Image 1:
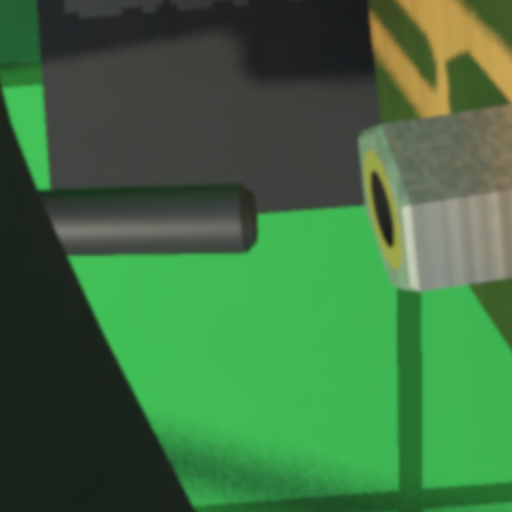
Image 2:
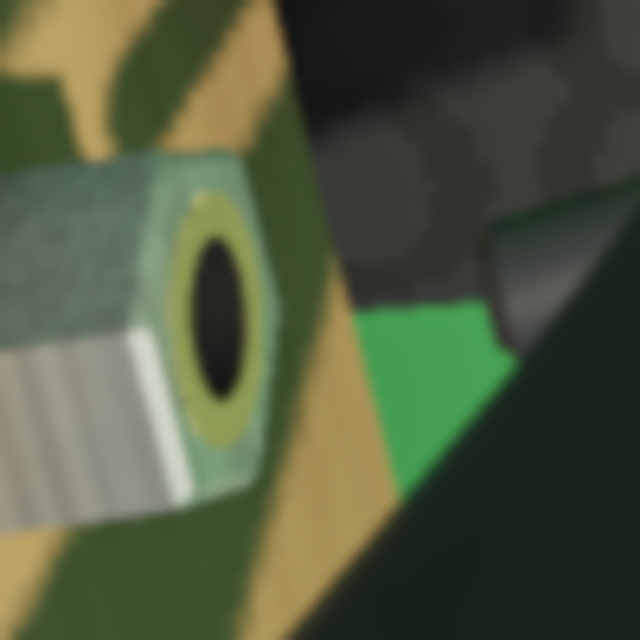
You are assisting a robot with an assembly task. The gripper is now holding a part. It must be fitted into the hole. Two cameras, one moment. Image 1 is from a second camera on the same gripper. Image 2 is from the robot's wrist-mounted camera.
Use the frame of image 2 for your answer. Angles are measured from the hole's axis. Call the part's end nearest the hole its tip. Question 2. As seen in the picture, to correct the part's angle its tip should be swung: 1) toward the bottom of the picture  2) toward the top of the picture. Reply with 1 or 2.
2
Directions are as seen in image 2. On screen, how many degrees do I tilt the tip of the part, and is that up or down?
9°, up
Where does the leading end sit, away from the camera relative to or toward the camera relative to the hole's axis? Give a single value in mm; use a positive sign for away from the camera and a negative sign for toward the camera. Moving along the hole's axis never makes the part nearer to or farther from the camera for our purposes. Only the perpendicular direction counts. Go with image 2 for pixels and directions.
0
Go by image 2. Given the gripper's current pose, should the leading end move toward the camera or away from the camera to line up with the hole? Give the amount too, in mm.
0 mm
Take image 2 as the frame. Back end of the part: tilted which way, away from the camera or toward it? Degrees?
Away from the camera, 14°
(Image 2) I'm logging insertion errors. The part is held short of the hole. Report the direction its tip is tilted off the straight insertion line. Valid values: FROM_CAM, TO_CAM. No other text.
TO_CAM
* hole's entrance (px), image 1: x=382, y=208
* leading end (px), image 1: x=254, y=218
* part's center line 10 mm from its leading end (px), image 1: x=89, y=221
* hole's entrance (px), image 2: x=218, y=318
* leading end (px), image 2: x=484, y=298
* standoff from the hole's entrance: 8 mm
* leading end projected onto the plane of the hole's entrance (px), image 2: x=223, y=338
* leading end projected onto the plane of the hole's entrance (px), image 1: x=381, y=198
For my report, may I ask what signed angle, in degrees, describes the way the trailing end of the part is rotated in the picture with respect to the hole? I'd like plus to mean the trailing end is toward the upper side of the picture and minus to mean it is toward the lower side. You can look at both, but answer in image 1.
+7°
